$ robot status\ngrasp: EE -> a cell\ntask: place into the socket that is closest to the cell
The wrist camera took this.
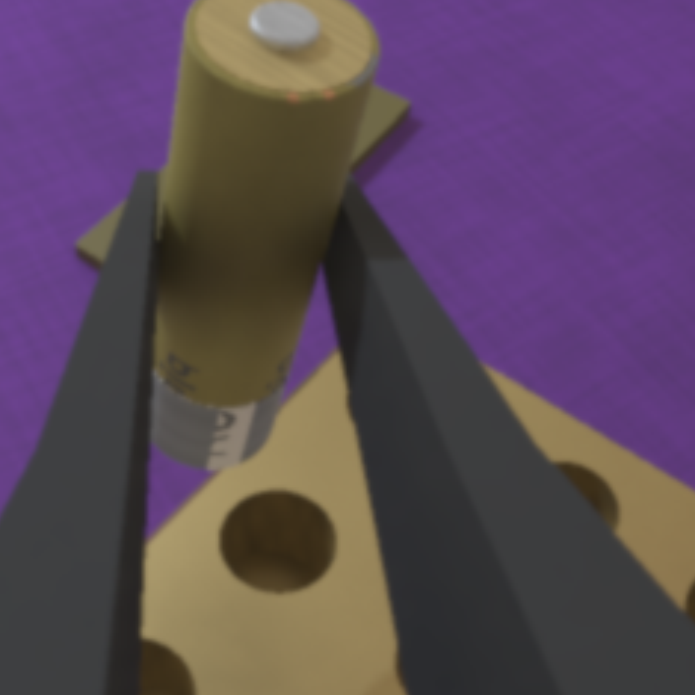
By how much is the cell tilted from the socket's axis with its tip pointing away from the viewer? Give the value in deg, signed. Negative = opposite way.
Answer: 1.3

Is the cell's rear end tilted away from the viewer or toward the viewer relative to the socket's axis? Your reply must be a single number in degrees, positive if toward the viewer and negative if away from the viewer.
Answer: 1.3

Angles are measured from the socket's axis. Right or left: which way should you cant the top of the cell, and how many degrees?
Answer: Left, 5.8 degrees

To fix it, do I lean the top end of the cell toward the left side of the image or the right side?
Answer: Left side

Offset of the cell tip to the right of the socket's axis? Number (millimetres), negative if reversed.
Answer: -11.9

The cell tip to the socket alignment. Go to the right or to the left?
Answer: Right

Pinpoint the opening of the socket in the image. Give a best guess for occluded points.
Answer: [278, 540]

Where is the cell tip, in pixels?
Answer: [206, 412]

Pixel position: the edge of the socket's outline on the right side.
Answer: [337, 544]

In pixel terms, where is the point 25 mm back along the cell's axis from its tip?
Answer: [230, 299]

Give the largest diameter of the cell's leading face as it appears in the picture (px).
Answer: 135 px

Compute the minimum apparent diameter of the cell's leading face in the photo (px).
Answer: 113 px

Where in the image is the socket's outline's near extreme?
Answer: [274, 593]

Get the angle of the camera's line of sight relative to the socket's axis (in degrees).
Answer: 27.7 degrees

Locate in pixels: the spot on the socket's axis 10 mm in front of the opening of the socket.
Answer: [282, 510]

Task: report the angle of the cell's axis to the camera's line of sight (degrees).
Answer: 32.7 degrees

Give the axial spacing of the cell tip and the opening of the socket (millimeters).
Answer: 36.5 mm

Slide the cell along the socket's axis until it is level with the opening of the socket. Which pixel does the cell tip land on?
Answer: [204, 537]

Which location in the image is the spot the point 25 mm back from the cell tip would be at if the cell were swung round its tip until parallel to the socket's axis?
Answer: [209, 293]

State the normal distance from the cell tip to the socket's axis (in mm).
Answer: 11.9 mm

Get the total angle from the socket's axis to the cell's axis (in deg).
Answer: 5.9 degrees
